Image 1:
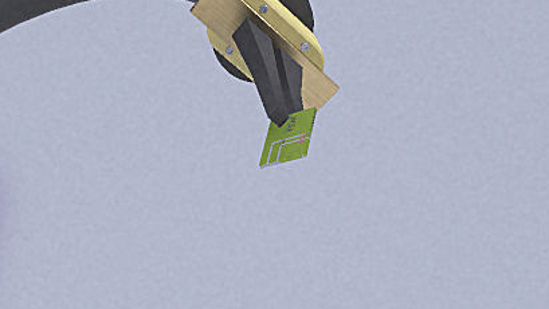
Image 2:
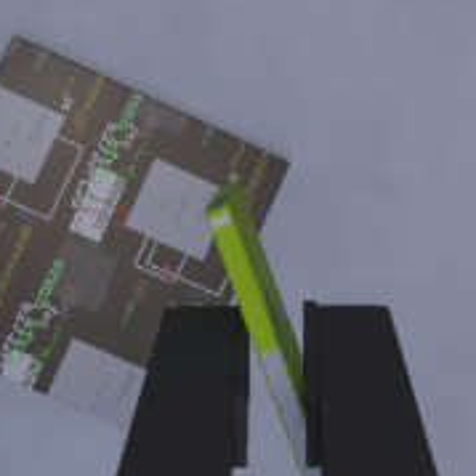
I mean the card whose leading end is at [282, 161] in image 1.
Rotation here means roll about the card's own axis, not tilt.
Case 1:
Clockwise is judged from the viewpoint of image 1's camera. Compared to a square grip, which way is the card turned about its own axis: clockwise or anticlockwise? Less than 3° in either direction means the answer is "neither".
Clockwise
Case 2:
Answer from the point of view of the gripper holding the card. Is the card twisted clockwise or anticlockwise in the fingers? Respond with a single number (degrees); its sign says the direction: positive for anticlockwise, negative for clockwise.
21
